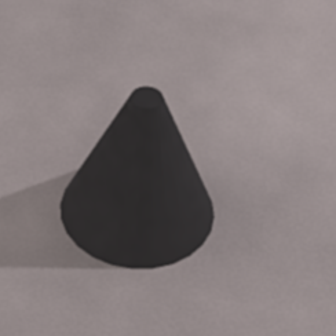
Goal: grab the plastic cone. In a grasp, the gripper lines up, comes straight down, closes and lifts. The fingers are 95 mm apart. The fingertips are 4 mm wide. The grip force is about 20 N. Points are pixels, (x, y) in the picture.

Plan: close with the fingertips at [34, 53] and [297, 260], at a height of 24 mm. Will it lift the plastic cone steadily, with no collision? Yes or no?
Yes
